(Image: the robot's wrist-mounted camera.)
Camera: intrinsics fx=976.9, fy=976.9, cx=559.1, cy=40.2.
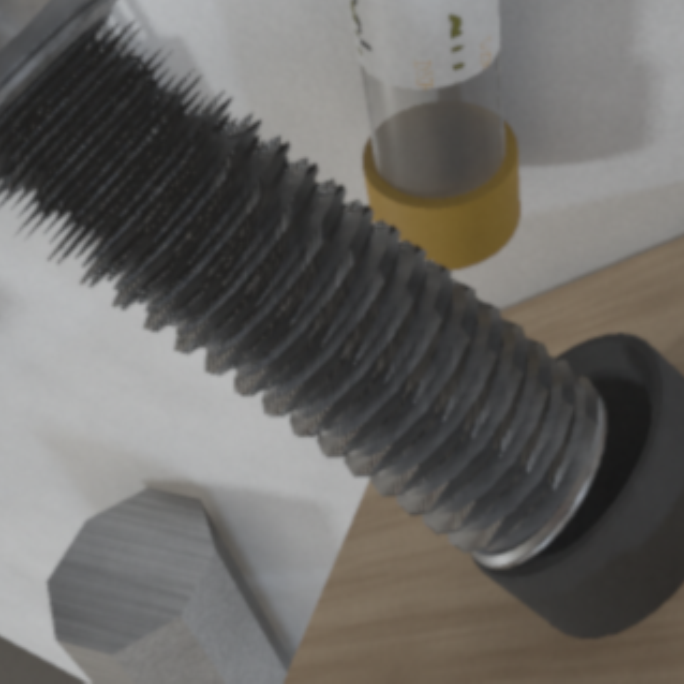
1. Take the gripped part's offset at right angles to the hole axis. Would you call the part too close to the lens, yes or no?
Yes
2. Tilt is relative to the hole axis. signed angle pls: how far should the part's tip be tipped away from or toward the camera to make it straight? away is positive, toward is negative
+3°
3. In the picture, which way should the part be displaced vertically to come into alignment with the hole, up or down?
Up
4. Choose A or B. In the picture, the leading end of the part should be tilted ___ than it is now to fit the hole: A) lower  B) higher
A
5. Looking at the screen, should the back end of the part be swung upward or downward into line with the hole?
upward
